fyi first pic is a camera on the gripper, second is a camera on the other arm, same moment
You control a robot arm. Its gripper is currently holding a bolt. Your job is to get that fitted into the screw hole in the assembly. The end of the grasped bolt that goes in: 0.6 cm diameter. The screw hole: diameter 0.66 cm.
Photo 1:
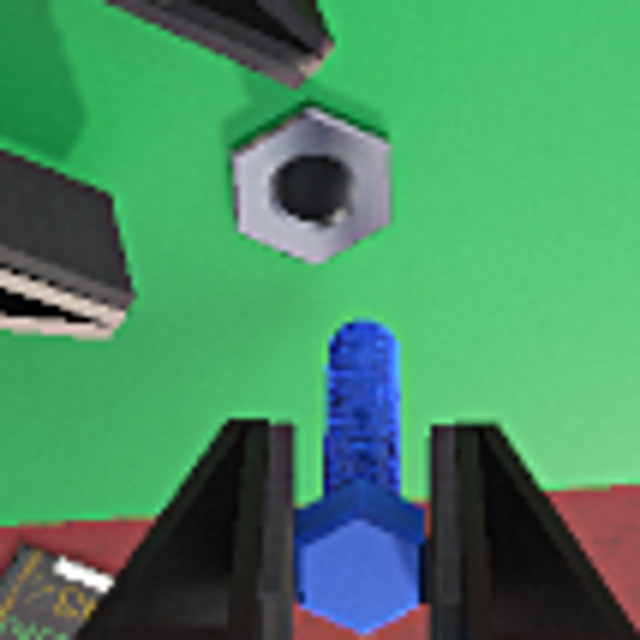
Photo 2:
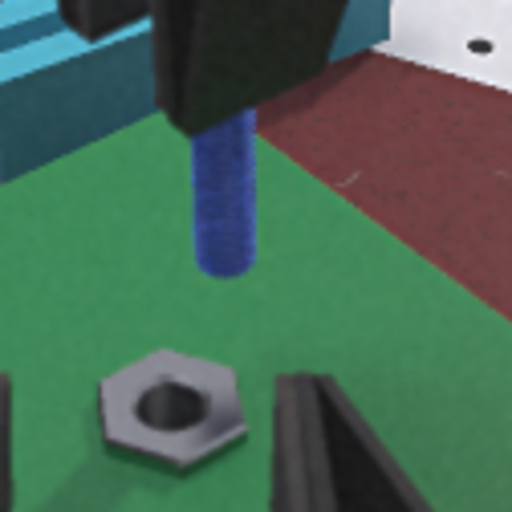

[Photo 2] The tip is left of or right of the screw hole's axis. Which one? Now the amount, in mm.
Right, 5.4 mm
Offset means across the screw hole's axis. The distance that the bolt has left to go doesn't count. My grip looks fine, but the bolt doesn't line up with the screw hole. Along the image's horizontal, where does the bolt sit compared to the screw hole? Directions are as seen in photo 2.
To the right of it.
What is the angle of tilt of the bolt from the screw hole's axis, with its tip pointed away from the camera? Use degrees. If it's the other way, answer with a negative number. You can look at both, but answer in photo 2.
+6
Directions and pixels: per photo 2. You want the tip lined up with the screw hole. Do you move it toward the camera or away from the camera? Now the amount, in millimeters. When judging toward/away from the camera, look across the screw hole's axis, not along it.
Toward, 8.2 mm
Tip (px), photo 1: [363, 349]
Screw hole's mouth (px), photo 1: [313, 191]
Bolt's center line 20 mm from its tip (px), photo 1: [361, 478]
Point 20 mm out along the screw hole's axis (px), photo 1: [326, 316]
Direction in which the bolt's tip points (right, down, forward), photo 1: [0.01, -0.39, 0.92]
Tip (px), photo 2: [225, 258]
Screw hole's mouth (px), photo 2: [171, 402]
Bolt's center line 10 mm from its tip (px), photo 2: [223, 183]
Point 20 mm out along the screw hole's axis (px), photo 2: [165, 242]
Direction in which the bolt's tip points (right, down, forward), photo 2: [0.05, 0.73, 0.68]
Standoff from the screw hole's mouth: 10.9 mm
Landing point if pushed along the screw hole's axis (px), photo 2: [226, 341]
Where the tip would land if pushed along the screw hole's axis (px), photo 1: [354, 281]
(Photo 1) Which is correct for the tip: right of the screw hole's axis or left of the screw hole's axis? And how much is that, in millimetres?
Right, 2.6 mm
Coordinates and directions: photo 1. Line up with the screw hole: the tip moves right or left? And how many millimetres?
Left, 2.6 mm
